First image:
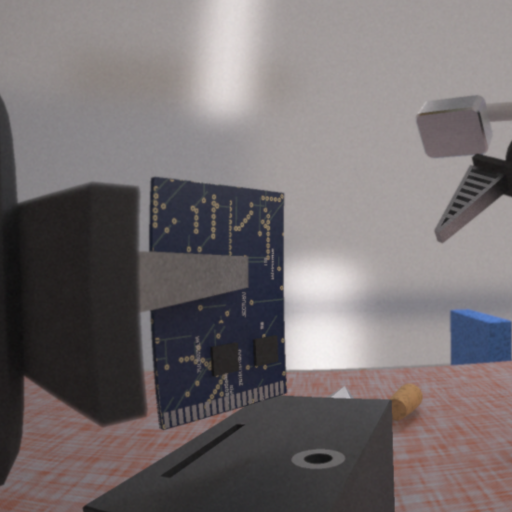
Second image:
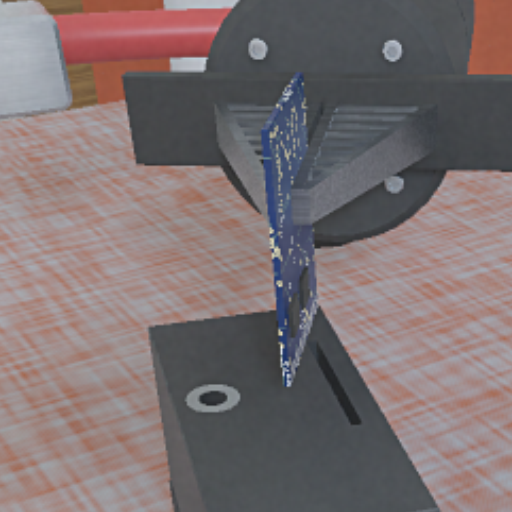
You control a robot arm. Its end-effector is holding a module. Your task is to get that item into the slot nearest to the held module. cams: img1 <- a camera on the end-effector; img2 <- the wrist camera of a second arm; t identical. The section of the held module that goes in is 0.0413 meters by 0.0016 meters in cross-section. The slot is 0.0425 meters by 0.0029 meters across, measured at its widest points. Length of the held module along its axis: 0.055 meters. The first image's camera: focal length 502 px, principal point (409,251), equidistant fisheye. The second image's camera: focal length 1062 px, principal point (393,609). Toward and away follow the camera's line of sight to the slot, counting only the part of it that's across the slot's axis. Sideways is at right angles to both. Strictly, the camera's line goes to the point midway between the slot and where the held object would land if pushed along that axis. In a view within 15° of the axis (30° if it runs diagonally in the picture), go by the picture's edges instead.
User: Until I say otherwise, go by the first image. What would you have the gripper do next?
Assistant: Turn the module 23° counterclockwise, as seen from its tail end. Move the module 6 mm left and 4 mm away from the camera. Then guide it straight in.
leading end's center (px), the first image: (229,410)
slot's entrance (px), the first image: (207,447)
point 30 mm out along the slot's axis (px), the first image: (198,333)
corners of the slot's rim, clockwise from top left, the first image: (159,476), (236,423), (245,424), (170,478)
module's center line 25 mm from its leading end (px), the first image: (224,310)
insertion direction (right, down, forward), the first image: [0.02, 1.00, -0.03]
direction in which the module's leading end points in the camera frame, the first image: [0.00, 1.00, 0.00]
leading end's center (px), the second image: (301,344)
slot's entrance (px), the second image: (332,380)
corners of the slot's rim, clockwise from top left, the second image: (306,341), (316,340), (363,423), (351,425)
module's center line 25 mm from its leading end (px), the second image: (294,242)
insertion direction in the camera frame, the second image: [-0.01, 0.74, 0.67]
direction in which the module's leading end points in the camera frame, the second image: [0.01, 0.76, 0.65]
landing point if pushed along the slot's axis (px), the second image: (303,384)
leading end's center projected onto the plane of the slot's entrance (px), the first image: (233,450)
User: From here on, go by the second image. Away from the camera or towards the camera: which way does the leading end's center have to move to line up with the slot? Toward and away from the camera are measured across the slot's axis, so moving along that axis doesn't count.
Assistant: away
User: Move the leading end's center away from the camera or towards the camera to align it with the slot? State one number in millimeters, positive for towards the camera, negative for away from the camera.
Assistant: -2
